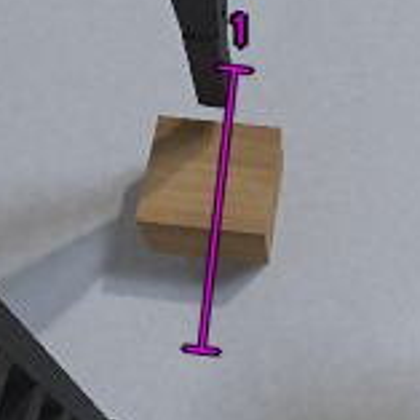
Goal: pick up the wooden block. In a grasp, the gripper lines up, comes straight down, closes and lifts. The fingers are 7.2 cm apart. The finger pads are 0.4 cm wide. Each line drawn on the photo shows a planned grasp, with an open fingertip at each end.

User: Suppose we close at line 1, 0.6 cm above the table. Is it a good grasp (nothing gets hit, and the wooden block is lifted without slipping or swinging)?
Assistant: Yes.
